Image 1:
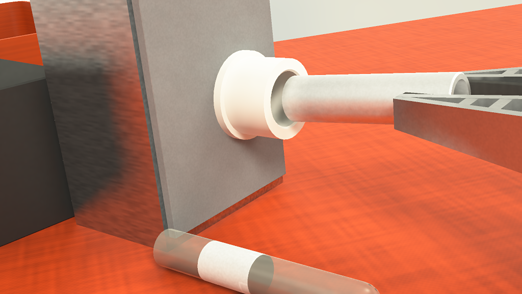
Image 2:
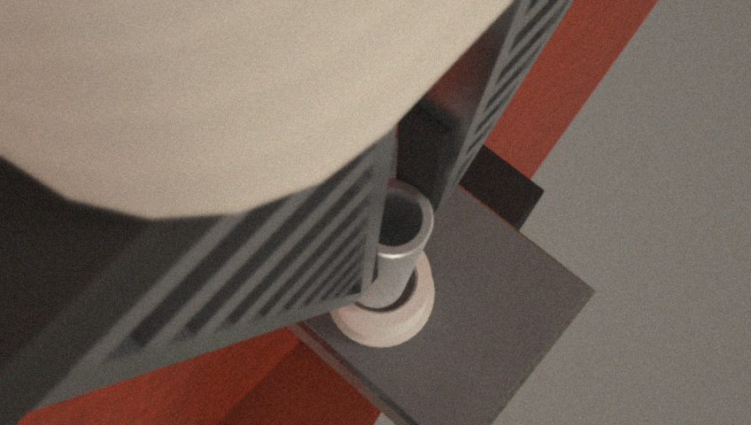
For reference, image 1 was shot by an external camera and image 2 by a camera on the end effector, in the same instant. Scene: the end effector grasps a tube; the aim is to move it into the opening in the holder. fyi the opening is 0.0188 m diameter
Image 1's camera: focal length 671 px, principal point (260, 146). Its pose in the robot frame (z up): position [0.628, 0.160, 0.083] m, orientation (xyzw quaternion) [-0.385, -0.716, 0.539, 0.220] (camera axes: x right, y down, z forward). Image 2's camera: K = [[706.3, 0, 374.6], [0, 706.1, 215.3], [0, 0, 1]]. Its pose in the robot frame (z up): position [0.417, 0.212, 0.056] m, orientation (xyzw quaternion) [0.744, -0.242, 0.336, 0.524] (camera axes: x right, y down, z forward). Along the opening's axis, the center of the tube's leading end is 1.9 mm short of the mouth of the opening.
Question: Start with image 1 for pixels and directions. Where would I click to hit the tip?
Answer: (295, 98)
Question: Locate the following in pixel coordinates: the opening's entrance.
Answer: (288, 99)
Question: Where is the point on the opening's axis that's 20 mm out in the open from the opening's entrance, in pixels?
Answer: (339, 104)
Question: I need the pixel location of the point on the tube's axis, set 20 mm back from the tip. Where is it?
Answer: (346, 98)
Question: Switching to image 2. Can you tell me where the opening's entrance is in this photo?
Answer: (380, 276)
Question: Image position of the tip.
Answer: (376, 278)
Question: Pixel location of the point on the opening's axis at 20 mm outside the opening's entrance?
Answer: (380, 255)
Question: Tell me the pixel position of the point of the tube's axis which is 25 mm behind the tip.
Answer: (382, 257)
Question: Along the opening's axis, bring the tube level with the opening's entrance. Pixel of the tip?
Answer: (376, 280)
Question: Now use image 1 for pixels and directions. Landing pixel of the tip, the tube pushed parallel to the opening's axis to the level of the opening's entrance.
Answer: (291, 98)
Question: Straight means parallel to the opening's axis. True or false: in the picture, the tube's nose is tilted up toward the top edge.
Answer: False
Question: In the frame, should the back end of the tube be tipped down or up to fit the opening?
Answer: down
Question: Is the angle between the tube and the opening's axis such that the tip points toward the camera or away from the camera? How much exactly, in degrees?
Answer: 1° away
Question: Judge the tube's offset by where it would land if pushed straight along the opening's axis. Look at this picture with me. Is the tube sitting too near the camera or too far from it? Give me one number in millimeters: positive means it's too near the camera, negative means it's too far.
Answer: -1.5 mm
